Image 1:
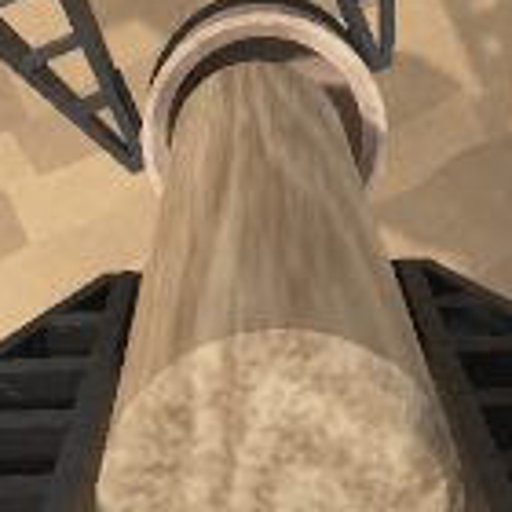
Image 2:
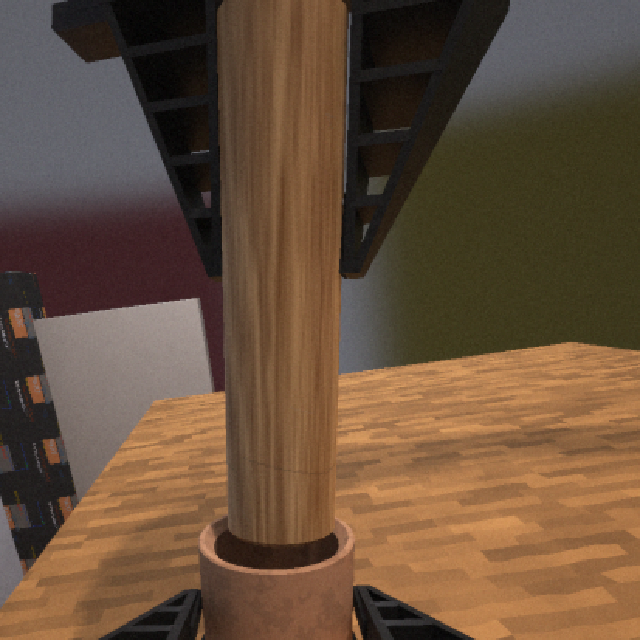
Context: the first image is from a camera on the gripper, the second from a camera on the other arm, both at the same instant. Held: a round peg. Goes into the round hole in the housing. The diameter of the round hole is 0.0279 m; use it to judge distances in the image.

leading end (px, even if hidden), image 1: (258, 143)
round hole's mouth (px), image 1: (264, 136)
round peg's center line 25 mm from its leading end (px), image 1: (261, 192)
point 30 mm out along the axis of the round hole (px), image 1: (267, 176)
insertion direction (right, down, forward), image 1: [0.00, -0.05, 1.00]
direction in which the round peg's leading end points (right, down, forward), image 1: [-0.01, -0.13, 0.99]
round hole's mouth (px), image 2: (276, 534)
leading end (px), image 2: (281, 529)
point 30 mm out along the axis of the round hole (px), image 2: (273, 401)
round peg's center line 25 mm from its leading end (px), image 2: (281, 418)
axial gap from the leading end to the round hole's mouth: 1.0 mm
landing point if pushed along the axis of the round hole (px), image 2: (281, 533)
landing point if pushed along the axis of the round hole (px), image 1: (258, 141)
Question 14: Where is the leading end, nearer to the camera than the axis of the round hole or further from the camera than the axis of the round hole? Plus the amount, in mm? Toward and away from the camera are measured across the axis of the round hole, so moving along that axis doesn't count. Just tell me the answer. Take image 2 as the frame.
0.4 mm further
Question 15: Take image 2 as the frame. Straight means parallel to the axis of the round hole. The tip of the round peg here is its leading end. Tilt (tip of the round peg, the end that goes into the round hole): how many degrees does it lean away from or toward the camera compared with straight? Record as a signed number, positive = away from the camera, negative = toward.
-4°
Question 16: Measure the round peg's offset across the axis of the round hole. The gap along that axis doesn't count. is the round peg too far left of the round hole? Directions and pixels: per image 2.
no
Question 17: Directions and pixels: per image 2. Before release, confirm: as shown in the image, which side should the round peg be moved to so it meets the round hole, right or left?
Left
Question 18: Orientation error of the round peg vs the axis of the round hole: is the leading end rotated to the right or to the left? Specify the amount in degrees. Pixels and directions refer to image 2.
1° left
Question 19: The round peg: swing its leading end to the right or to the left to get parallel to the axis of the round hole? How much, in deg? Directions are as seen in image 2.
1° right
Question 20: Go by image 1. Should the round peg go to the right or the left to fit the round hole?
It should go to the right.
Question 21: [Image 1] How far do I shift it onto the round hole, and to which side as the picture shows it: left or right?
0.9 mm to the right
